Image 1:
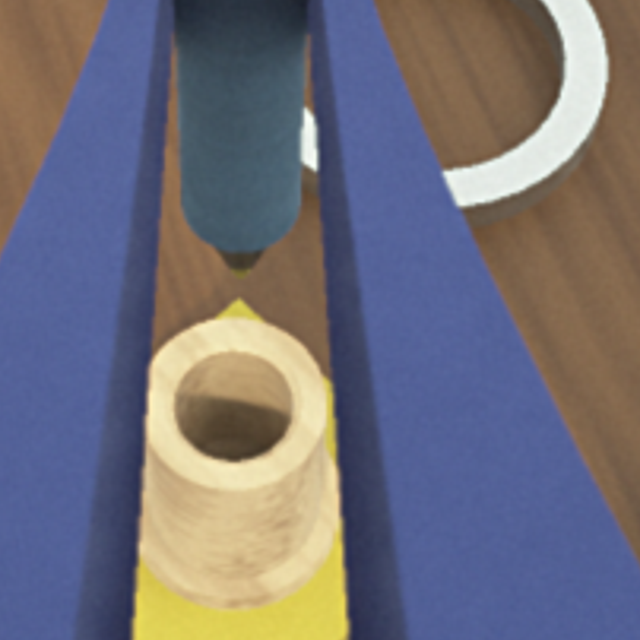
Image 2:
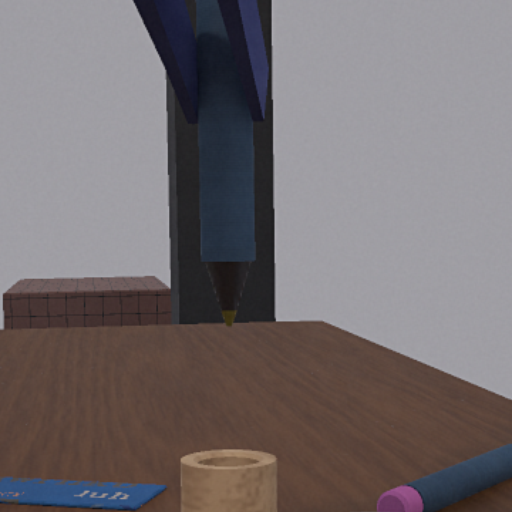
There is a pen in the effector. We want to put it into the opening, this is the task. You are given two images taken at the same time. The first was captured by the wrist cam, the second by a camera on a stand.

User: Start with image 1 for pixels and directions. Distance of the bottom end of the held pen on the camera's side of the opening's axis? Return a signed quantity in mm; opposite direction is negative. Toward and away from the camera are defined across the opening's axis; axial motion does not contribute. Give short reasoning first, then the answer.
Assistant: Image 1: leading end at (240, 274), opening at (233, 401)
Image 2: leading end at (229, 326), opening at (228, 459)
Let g be the gap along the axis, d the offset away from image 1's camera, and s the offset to the right in image 1
s ≈ 0.7 mm
In image 1 it looks 11.0 mm out along the axis: 0.45 g + 0.89 d = 11.0
In image 2 it looks 24.6 mm out along the axis: 0.98 g + 0.2 d - 0.04 s = 24.6
Solving: g = 25.2 mm, d = -0.4 mm
Final answer: 0.4

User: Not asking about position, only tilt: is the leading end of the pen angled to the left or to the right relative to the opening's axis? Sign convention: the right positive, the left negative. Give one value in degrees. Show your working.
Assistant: Leading end at (240, 274)
30 mm back along its center line: (240, 79)
If it were straight, that would be at (240, 79)
The difference has a component of 0.0 px to the right
At about 12.79 px/mm, that's 0.0 / 12.79 = 0.0 mm
Its top leans asin(0.0 / 30) = 0° that way
Final answer: 0
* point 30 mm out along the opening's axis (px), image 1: (232, 241)
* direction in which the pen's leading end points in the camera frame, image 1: [0.00, 0.65, 0.76]
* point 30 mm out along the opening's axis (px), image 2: (225, 301)
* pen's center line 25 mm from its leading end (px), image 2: (226, 191)
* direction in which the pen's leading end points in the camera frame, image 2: [0.02, 0.99, 0.10]
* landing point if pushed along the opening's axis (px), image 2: (231, 459)
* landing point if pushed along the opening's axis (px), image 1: (240, 406)

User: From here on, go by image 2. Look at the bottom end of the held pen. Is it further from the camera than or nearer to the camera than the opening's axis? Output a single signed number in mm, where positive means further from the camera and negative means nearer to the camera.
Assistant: -0.6
